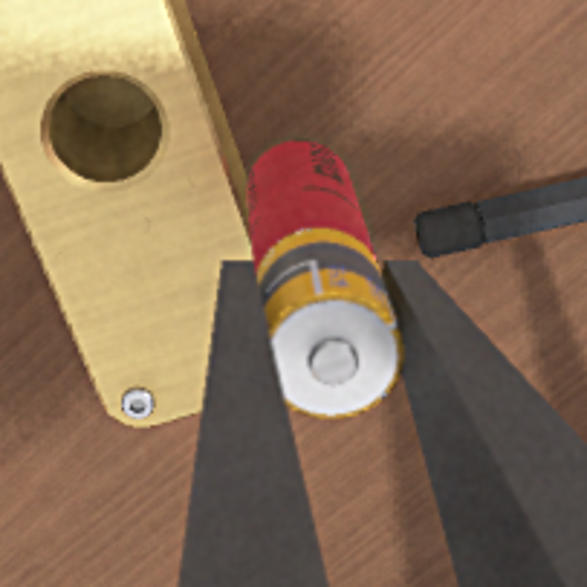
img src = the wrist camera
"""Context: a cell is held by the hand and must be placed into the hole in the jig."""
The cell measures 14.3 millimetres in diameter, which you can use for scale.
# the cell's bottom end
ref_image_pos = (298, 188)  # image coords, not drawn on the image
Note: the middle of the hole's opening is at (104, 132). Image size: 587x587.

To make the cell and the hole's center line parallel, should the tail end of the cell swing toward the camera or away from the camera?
Away
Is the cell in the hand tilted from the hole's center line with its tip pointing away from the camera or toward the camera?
Away
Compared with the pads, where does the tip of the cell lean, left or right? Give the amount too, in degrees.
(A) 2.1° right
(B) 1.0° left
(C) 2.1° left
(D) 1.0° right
A
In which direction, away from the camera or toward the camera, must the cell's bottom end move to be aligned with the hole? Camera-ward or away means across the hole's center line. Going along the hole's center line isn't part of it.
Toward
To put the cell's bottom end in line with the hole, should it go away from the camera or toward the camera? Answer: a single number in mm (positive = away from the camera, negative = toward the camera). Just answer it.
-10.0
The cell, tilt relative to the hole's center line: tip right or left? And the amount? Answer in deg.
Right, 1.4°
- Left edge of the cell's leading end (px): (246, 191)
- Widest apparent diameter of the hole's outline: 114 px
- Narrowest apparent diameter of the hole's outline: 107 px
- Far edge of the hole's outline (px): (109, 185)
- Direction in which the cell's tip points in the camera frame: [0.05, -0.36, 0.93]
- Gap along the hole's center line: 0.4 mm
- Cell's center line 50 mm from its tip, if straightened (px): (345, 372)
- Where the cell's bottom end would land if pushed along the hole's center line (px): (298, 187)
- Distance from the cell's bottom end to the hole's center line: 27.8 mm
